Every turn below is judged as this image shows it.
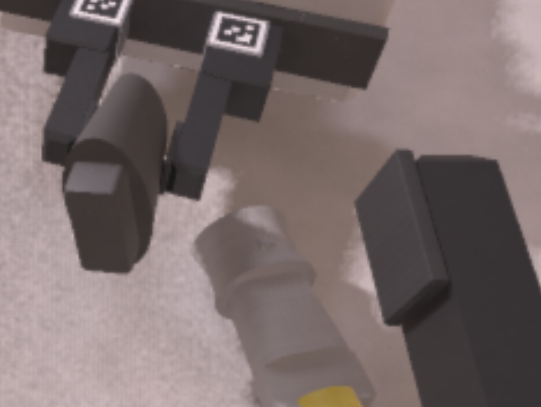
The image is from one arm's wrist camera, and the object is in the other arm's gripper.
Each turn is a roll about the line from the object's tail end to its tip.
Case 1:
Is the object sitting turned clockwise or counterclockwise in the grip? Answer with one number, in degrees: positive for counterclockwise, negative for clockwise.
15
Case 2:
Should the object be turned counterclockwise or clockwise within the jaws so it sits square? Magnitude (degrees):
Clockwise, 15°
